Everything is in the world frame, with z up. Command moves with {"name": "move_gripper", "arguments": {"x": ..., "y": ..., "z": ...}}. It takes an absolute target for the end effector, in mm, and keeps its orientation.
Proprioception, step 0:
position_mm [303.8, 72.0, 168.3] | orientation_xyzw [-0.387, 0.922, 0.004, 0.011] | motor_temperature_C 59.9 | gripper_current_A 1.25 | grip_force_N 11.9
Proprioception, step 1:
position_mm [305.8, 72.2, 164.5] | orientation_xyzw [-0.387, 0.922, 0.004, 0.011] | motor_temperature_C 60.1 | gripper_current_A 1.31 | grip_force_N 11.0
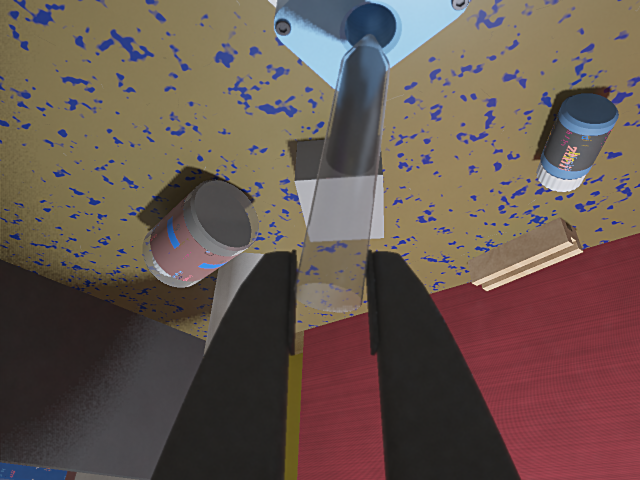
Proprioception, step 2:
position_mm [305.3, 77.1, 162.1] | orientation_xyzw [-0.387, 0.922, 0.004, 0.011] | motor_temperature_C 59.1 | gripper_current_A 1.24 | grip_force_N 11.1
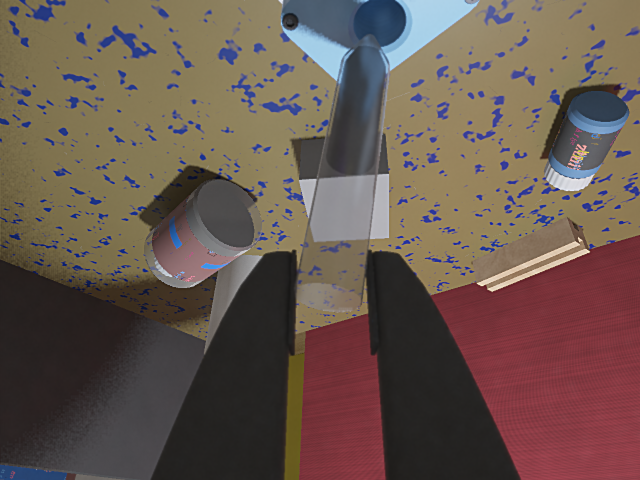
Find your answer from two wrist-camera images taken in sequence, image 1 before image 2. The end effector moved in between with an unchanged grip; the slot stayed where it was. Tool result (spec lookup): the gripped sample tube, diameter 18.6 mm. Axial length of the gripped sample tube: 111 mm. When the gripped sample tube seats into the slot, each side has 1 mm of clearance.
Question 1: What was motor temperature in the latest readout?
59.1 C
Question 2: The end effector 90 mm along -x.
{"name": "move_gripper", "arguments": {"x": 215.3, "y": 77.1, "z": 162.1}}
